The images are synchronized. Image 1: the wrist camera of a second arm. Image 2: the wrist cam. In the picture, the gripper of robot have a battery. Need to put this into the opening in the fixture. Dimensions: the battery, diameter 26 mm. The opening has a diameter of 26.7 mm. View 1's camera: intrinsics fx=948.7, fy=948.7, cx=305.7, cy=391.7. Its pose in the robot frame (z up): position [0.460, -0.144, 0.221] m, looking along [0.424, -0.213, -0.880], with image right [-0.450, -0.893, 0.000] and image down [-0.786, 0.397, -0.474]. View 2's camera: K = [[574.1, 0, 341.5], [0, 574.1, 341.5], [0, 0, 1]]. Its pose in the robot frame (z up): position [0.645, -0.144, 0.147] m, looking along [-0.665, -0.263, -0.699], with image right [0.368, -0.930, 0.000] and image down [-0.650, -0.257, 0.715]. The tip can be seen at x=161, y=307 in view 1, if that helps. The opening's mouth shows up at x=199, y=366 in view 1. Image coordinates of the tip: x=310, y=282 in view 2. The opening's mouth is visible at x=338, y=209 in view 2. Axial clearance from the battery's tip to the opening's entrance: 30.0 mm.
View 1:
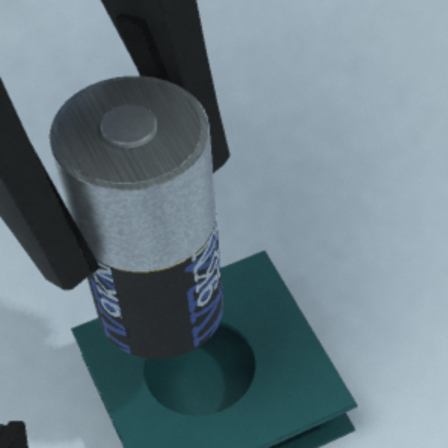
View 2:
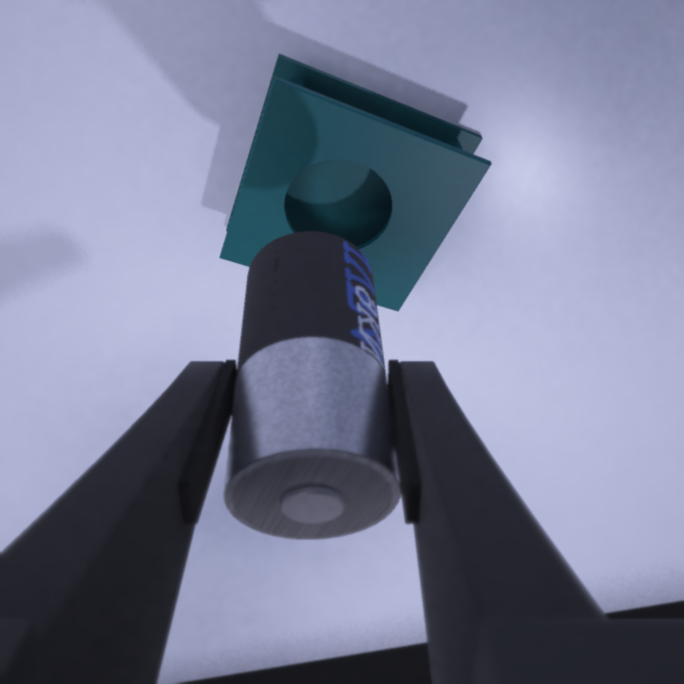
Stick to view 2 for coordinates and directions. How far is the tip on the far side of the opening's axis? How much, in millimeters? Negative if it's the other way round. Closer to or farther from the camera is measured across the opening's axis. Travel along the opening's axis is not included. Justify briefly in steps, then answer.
View 2: tip at x=310, y=282, opening at x=338, y=209
View 1: tip at x=161, y=307, opening at x=199, y=366
Let g be the gap along the axis, d the offset away from view 2's camera, and s the offset to the right in view 2
s ≈ -5.7 mm
In view 2 it looks 14.9 mm out along the axis: 0.54 g + 0.84 d + 0.03 s = 14.9
In view 1 it looks 13.5 mm out along the axis: 0.51 g - 0.72 d + 0.47 s = 13.5
Solving: g = 29.9 mm, d = -1.3 mm
Answer: -1.3
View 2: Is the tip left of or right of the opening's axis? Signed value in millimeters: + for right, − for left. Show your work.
Tip at x=310, y=282, opening at x=338, y=209
Gap along the axis ≈ 30.0 mm
Pushed straight in, it lands at x=315, y=203
Its miss has a component of 23.2 px left
Scale that way ≈ 4.09 px/mm
Offset = 23.2 / 4.09 = 5.7 mm
Answer: -5.7
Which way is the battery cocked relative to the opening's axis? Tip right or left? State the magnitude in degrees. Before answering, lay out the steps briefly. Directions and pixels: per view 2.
Tip at x=310, y=282
50 mm back along its center line: x=313, y=501
If it were straight, that would be at x=297, y=501
The difference has a component of 15.5 px right
At about 6.84 px/mm, that's 15.5 / 6.84 = 2.3 mm
Its back end leans asin(2.3 / 50) = 3° that way, so its tip points left
Answer: 3° left
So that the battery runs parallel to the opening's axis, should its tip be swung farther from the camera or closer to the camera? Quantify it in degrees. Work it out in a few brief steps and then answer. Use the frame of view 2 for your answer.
If it were straight, the battery would be seen about 40° from end-on
It's seen about 40° from end-on
Its back end leans 40 - 40 = 0°
Answer: 0°
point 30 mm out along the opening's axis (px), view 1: x=185, y=295
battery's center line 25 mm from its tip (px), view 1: x=147, y=229
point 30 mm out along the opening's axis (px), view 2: x=337, y=288
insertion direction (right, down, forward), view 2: [0.00, -0.72, 0.70]
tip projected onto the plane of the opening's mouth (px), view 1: x=178, y=377
